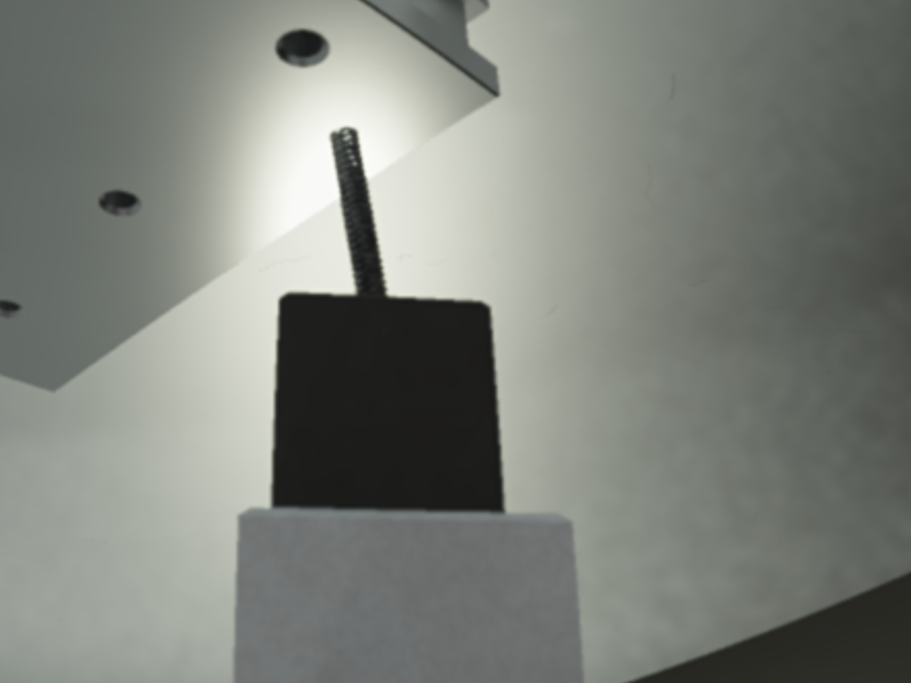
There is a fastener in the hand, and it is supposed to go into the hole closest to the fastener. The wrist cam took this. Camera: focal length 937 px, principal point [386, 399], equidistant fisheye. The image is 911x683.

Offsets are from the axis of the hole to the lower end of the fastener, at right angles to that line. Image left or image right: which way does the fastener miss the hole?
Image right

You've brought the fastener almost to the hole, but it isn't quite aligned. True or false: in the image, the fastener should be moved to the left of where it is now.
True

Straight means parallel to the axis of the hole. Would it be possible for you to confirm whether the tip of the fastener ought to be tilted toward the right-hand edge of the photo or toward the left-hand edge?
It ought to be tilted toward the right-hand edge.

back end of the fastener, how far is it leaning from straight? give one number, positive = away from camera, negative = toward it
+12°

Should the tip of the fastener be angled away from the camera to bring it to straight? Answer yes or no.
yes

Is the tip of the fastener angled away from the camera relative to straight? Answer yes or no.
no
